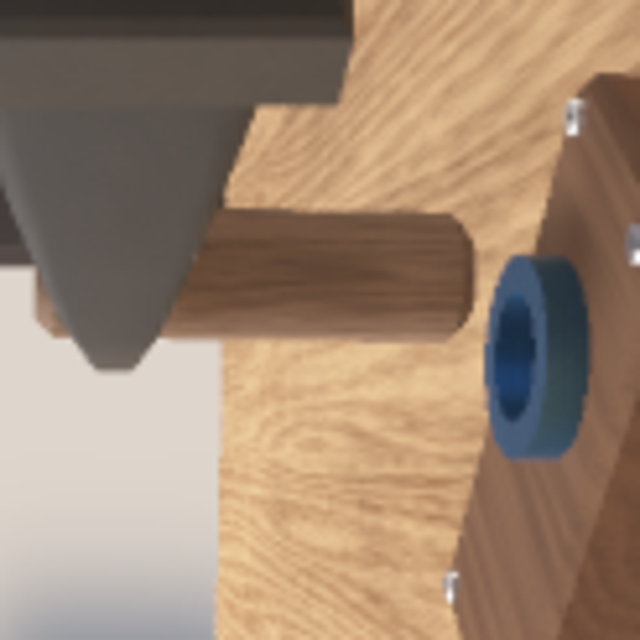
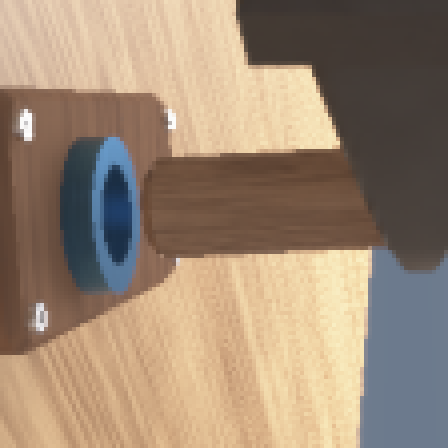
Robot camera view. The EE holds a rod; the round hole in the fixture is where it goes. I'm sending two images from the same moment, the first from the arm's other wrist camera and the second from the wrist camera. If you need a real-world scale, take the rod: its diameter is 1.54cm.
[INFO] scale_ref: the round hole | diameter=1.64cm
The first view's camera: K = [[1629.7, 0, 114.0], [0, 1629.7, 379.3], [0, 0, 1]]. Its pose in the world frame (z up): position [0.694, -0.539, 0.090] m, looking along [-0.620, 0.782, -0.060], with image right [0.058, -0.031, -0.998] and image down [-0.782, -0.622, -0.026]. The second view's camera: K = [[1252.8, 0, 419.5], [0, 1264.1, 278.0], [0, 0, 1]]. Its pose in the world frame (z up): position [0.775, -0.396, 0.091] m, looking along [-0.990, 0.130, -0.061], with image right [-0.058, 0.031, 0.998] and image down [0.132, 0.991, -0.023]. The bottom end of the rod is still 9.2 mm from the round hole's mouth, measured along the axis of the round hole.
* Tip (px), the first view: [462, 278]
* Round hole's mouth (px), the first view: [513, 357]
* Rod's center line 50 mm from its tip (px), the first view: [37, 271]
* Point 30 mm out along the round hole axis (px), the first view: [273, 350]
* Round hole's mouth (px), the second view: [117, 215]
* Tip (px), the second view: [151, 209]
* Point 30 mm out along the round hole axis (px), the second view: [299, 210]
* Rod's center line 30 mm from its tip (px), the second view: [346, 199]
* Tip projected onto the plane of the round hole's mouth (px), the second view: [92, 210]
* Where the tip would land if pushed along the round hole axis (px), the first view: [539, 280]

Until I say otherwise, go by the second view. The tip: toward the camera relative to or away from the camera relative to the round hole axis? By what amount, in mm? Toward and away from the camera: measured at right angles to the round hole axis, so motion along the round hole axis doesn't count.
Toward, 12.8 mm

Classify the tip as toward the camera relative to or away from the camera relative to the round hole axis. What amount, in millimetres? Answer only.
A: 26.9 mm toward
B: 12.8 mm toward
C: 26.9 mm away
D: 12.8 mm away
B

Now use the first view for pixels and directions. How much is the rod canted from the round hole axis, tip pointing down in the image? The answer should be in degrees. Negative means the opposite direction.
-0.8

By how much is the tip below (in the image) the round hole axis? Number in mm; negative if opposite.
-9.3
